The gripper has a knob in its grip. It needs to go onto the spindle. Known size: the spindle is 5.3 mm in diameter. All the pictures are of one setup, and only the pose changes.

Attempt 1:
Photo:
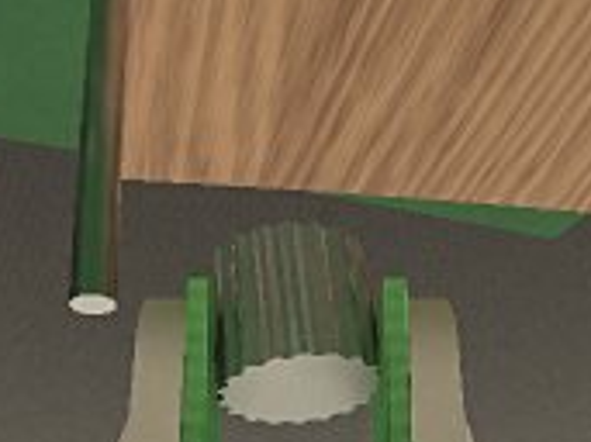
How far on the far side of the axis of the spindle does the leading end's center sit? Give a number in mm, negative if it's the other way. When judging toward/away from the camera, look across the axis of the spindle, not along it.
-12.5
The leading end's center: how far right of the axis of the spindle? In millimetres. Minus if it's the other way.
20.4
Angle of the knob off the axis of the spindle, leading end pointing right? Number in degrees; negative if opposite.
-3.2
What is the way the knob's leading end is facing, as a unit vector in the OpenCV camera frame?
[-0.10, -0.87, 0.49]
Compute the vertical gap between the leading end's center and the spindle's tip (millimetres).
1.0

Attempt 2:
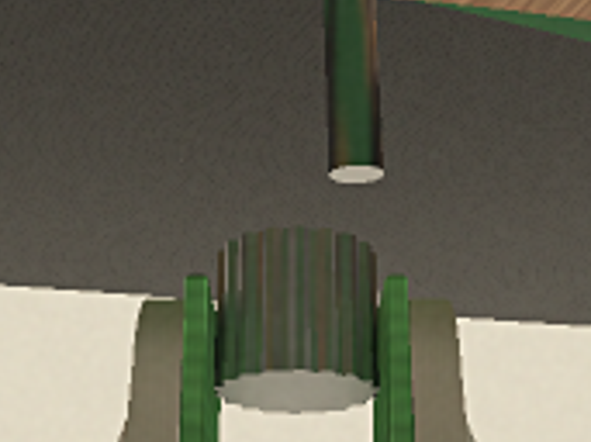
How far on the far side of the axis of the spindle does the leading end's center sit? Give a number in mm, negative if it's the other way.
5.9
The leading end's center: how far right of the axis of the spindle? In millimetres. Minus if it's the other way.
-6.0
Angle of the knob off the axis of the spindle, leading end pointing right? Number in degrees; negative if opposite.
0.9
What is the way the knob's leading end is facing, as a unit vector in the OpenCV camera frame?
[0.00, -0.94, 0.35]
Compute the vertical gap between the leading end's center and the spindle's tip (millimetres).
6.7

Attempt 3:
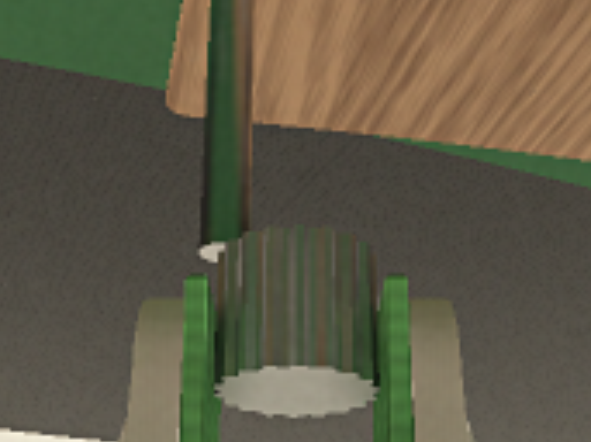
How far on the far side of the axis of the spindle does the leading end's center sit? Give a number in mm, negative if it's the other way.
-3.5
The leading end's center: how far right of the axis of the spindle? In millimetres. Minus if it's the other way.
7.4
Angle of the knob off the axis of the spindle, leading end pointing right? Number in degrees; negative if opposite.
0.3
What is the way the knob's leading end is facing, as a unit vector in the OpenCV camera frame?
[0.01, -0.92, 0.39]
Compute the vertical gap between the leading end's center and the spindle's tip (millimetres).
2.1

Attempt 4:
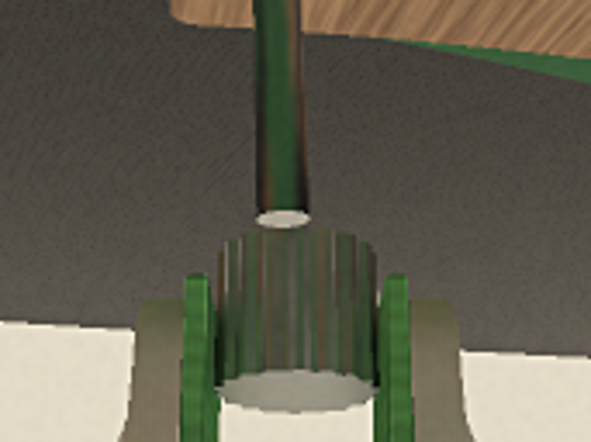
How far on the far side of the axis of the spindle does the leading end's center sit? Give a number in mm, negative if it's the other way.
1.5
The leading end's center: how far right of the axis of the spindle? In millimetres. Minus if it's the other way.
1.2
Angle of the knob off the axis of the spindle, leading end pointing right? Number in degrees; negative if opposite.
1.6
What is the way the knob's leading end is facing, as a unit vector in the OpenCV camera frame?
[0.00, -0.94, 0.35]
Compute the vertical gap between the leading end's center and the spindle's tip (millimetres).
3.7

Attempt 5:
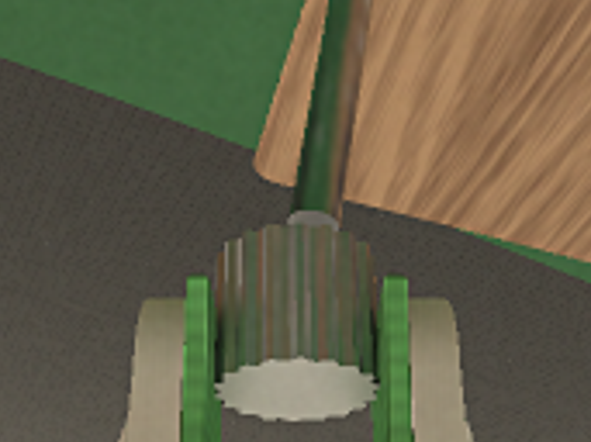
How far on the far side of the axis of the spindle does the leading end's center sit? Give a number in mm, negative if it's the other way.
0.9
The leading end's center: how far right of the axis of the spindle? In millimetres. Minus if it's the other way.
-1.1
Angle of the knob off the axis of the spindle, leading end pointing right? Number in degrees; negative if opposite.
-9.1
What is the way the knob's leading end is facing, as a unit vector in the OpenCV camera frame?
[0.00, -0.89, 0.45]
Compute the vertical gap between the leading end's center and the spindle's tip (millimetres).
4.2

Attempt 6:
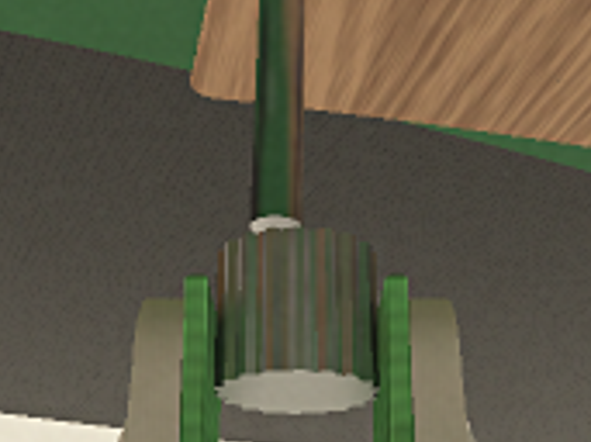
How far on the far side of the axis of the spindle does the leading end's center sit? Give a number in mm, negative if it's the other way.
-0.8
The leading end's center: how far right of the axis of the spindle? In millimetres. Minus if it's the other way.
2.2
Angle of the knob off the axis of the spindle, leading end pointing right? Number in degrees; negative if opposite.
-1.0
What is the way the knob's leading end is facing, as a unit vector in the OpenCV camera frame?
[0.00, -0.94, 0.35]
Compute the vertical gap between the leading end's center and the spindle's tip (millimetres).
3.7

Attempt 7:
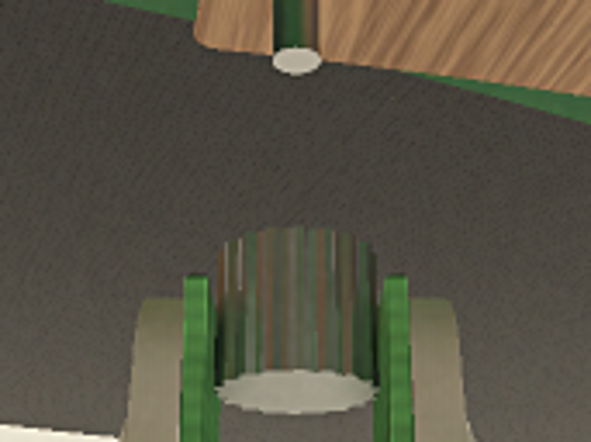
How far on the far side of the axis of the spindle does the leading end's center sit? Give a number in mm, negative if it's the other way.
0.0
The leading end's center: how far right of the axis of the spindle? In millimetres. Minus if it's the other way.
0.0
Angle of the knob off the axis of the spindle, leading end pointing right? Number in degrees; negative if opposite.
0.0
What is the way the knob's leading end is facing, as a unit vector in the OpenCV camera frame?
[0.00, -0.94, 0.35]
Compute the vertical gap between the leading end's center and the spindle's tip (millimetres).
23.5

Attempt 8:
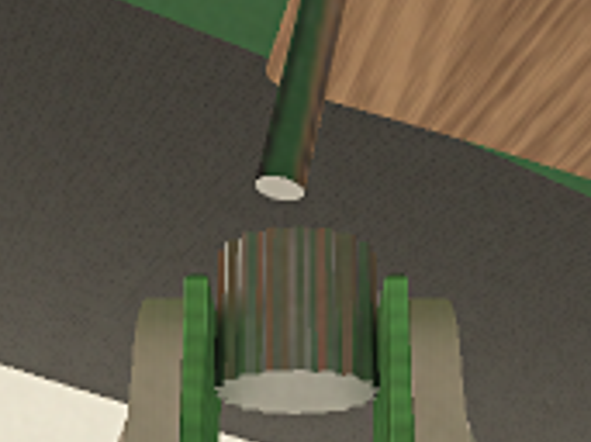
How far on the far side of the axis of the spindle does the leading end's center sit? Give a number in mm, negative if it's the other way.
-1.7
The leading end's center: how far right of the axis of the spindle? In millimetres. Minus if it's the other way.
3.3
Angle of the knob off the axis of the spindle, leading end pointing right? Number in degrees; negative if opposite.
-11.3
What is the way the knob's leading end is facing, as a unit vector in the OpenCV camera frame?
[0.00, -0.94, 0.35]
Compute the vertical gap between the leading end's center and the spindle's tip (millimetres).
8.0
